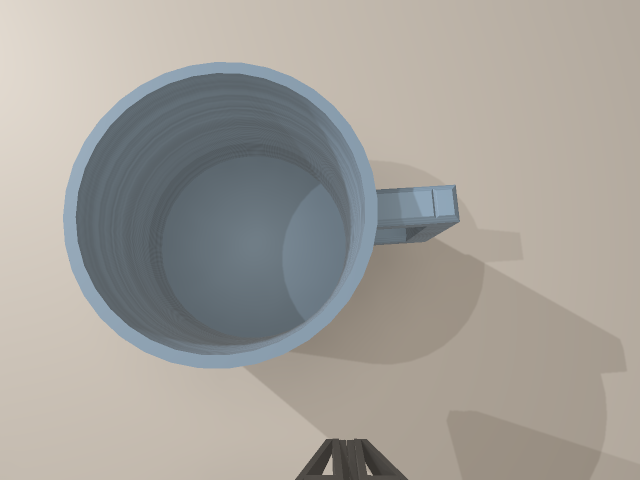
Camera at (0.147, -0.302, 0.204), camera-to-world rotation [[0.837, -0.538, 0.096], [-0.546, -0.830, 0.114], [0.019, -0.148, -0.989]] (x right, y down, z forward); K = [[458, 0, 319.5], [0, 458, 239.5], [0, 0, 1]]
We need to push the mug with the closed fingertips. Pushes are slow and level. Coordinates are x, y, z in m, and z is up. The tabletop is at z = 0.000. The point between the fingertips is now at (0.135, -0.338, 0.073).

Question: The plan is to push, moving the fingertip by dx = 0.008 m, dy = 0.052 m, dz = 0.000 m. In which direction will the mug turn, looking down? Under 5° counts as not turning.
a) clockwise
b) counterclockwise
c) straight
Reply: c

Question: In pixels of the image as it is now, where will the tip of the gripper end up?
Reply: (270, 271)

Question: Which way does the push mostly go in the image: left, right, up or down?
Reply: up

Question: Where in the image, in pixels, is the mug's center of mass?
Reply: (260, 233)

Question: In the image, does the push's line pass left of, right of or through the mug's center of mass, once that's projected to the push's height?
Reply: Through it

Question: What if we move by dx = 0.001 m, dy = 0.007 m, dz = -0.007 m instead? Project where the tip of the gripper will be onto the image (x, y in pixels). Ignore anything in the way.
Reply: (333, 415)

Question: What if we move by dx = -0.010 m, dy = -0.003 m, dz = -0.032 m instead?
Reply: (318, 443)

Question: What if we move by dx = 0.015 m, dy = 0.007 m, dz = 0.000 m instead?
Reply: (377, 390)

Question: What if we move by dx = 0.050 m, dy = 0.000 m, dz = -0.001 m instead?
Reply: (491, 343)

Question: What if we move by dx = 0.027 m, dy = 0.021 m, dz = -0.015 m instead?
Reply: (376, 325)

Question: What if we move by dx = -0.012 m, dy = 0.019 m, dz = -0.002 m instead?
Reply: (272, 409)
